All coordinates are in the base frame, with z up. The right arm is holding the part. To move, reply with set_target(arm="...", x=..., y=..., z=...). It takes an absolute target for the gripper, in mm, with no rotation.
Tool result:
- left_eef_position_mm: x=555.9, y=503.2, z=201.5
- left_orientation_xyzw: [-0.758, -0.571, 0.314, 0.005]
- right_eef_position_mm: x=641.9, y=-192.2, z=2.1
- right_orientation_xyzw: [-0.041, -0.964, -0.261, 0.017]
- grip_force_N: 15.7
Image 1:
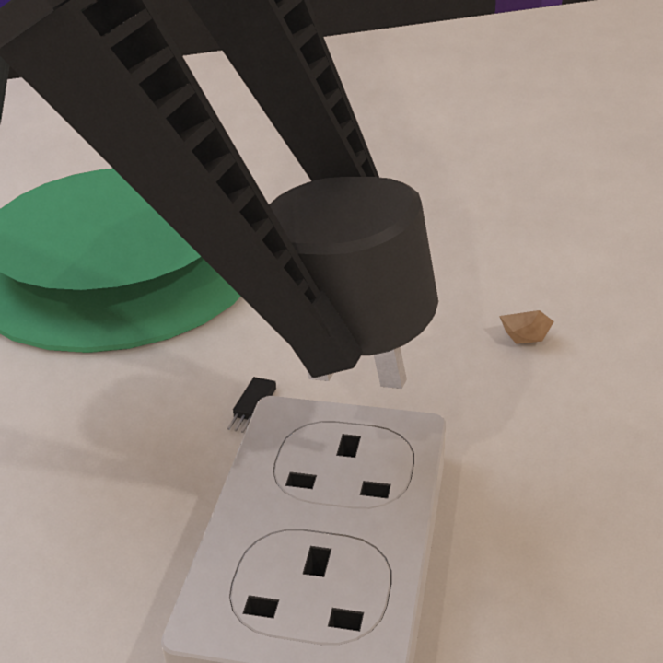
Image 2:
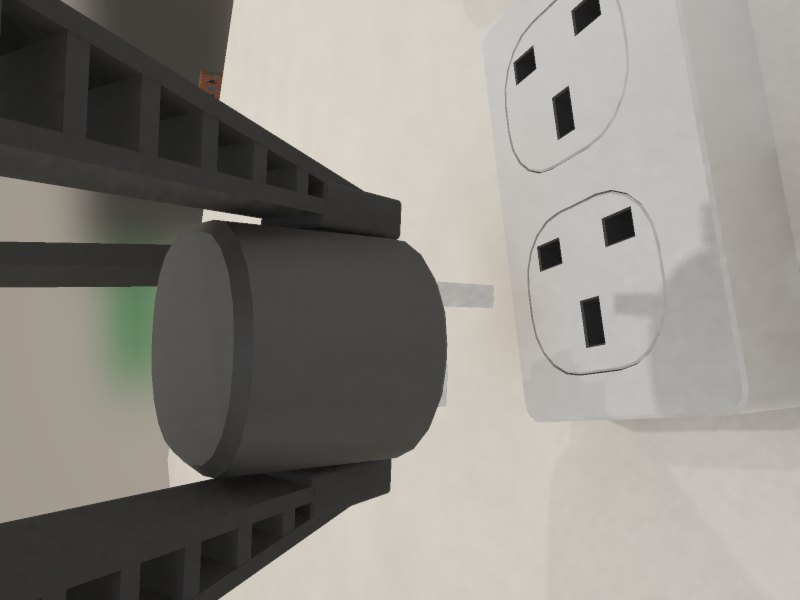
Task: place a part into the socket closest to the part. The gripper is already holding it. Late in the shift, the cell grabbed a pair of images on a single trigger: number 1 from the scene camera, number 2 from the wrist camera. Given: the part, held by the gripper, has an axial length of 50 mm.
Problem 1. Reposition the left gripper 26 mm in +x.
set_target(arm="left", x=581.9, y=503.2, z=201.5)
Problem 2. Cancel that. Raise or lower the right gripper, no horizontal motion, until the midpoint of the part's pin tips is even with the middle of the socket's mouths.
set_target(arm="right", x=641.9, y=-192.2, z=-29.6)
